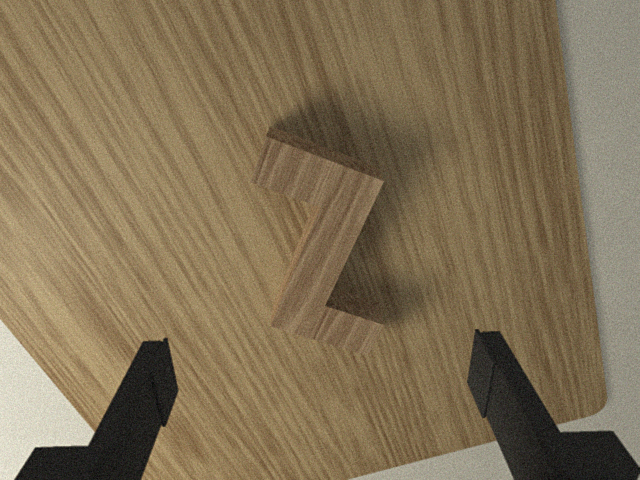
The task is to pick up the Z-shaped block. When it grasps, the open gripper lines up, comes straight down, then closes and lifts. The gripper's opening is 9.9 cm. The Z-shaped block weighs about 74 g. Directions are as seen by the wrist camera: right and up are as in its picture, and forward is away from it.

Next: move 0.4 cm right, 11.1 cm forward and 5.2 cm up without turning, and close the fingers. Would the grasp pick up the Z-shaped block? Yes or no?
Yes

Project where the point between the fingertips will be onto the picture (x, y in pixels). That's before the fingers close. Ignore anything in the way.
[328, 218]
